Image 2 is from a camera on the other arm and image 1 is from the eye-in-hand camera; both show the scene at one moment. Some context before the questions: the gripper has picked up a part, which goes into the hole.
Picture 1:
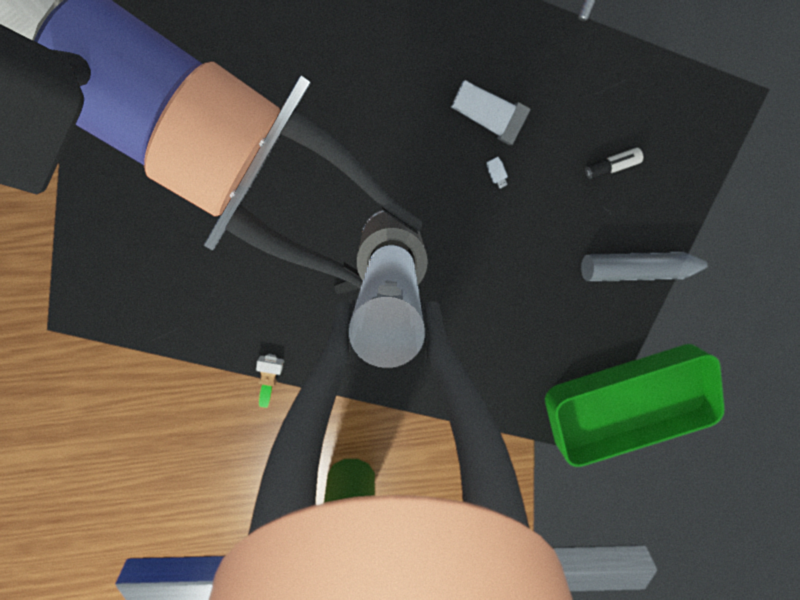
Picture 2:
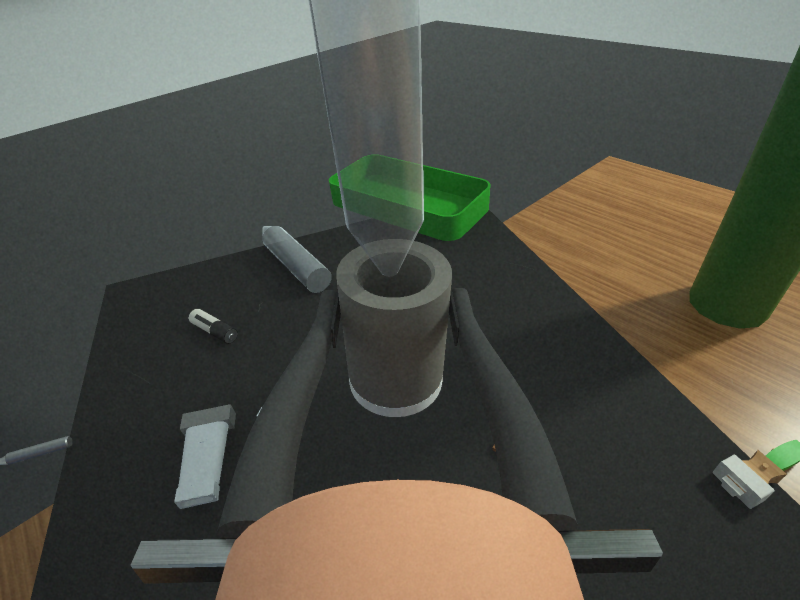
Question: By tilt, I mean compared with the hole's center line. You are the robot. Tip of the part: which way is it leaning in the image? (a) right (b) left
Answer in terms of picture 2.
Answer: a
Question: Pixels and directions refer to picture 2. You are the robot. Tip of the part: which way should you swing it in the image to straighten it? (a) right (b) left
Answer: b
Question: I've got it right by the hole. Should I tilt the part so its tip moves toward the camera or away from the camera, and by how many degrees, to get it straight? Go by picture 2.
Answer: Tip toward the camera, 4°
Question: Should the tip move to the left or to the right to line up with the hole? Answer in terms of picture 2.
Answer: right
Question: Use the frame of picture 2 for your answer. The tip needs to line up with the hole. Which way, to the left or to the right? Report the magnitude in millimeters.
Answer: right, 1.7 mm
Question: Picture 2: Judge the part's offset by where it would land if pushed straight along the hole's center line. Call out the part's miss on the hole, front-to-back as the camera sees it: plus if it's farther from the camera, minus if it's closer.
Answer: -1.3 mm
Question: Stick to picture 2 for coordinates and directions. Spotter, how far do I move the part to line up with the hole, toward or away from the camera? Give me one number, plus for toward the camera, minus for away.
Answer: -1.3 mm
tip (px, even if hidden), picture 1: [391, 260]
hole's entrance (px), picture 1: [392, 262]
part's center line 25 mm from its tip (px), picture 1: [391, 269]
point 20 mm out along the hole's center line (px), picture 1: [392, 272]
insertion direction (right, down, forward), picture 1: [-0.03, -0.37, 0.93]
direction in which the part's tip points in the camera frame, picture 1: [0.00, -0.29, 0.96]
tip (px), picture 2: [389, 270]
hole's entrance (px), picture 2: [394, 270]
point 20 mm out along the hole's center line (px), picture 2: [393, 225]
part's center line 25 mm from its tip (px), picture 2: [384, 215]
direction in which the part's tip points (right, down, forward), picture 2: [0.05, 0.70, 0.71]
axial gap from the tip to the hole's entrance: 1.1 mm
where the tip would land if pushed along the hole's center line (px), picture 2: [389, 273]
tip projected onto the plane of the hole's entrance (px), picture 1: [391, 259]
